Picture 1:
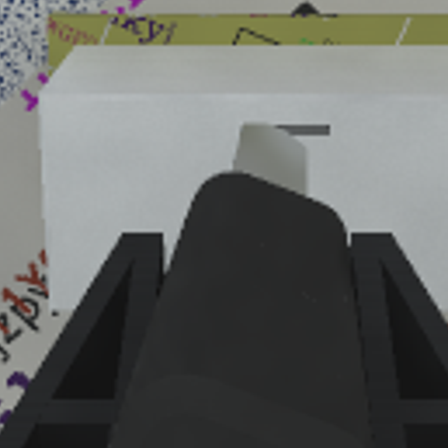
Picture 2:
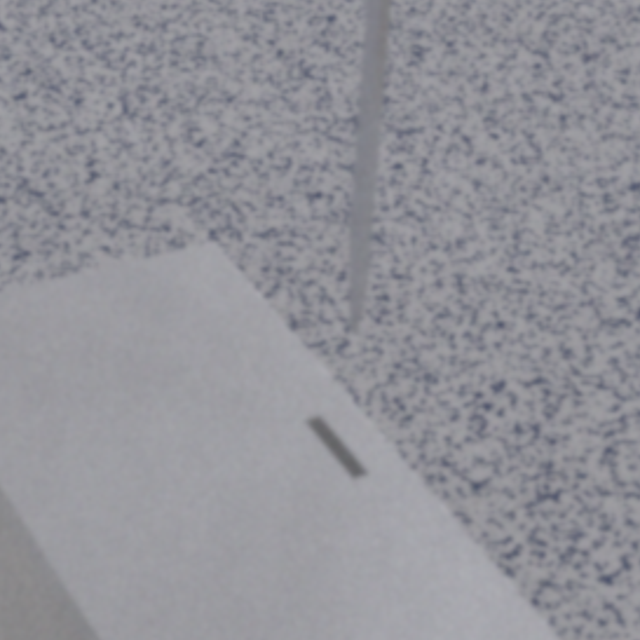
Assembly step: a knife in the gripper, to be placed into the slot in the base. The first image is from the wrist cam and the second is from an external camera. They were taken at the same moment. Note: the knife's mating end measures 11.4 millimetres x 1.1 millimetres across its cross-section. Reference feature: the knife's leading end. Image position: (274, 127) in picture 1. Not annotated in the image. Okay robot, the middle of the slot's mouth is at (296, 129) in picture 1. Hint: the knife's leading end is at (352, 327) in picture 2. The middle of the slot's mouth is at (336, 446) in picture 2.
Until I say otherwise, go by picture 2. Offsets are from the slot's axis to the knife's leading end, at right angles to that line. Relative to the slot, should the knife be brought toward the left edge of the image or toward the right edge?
It should be brought toward the left edge.

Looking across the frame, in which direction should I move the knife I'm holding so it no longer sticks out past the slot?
To the left.

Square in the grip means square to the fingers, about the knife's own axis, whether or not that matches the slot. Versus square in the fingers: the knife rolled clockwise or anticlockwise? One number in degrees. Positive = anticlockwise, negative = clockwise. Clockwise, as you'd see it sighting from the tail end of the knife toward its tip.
-21

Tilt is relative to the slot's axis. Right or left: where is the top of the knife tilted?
right

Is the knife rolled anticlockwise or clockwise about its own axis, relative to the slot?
clockwise

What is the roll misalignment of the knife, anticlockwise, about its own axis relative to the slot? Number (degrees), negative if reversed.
-21

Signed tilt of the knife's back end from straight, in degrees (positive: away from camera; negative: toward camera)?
+3°

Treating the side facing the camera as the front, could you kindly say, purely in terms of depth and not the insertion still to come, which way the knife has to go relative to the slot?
Toward the front

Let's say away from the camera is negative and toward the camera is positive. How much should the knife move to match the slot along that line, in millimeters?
+5.2 mm
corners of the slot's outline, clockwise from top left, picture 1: (262, 124), (330, 124), (330, 134), (262, 134)
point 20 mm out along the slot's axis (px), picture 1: (299, 162)
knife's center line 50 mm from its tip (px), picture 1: (266, 208)
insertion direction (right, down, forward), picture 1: [0.01, -0.26, 0.97]
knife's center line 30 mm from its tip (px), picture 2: (374, 55)
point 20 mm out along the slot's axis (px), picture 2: (340, 282)
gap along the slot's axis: 11.6 mm
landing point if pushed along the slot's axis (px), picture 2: (349, 420)
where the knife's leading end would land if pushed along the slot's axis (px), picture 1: (274, 110)

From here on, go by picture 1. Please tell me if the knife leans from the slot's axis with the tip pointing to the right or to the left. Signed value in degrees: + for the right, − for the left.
1
